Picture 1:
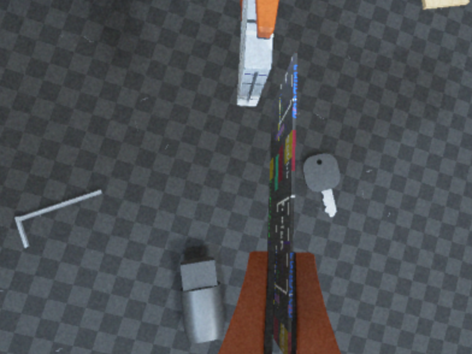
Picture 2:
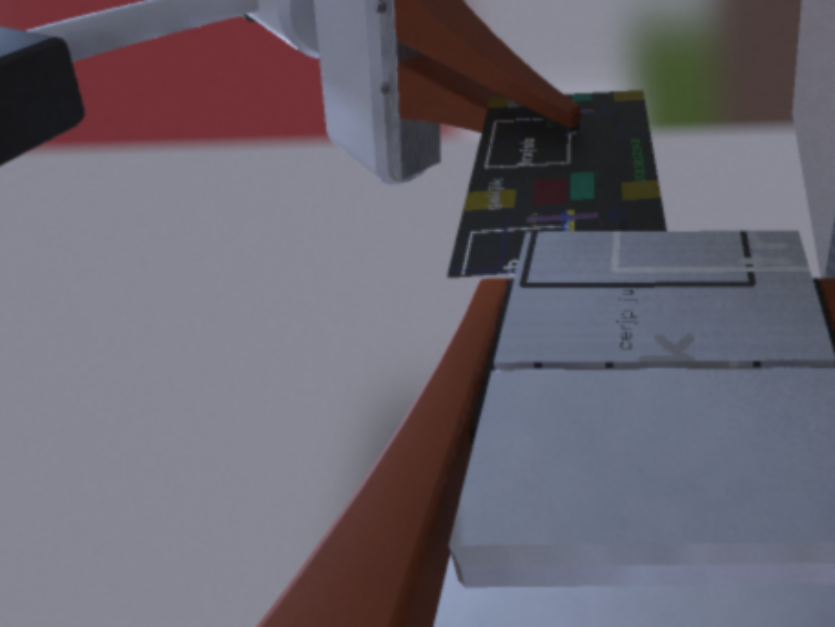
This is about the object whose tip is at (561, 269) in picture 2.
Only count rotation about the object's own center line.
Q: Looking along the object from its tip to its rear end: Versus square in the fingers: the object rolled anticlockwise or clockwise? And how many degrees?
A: Anticlockwise, 8°
